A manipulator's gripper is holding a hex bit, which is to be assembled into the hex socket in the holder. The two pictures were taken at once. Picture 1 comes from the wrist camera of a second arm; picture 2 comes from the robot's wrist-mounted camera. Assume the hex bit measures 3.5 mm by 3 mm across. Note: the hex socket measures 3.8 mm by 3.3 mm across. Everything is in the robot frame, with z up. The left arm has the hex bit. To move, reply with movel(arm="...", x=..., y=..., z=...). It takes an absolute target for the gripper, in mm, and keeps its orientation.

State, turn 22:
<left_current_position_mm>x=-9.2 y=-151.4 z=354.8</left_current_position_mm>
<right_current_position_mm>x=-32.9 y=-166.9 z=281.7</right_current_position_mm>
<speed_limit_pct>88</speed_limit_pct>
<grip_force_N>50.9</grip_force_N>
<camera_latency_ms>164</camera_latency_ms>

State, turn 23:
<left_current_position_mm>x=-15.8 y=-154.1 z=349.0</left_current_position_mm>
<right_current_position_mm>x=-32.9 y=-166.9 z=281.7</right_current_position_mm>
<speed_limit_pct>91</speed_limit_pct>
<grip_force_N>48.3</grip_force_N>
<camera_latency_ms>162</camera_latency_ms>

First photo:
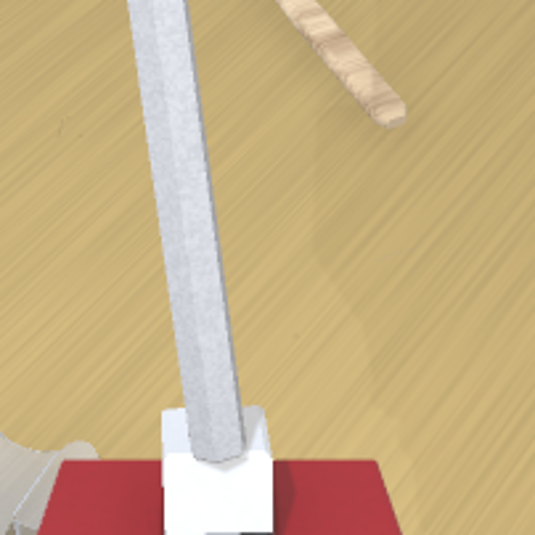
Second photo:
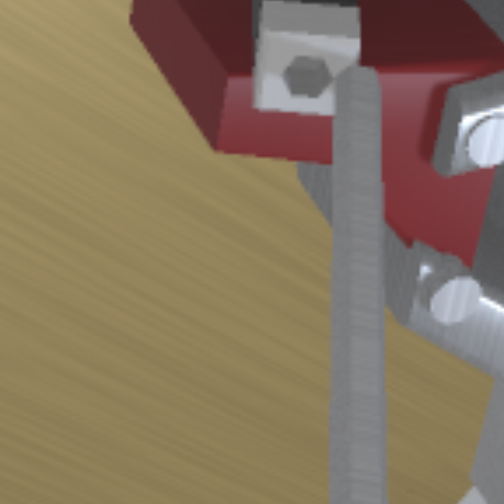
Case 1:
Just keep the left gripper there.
movel(arm="left", x=-15.8, y=-154.1, z=349.0)
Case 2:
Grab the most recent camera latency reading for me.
162 ms
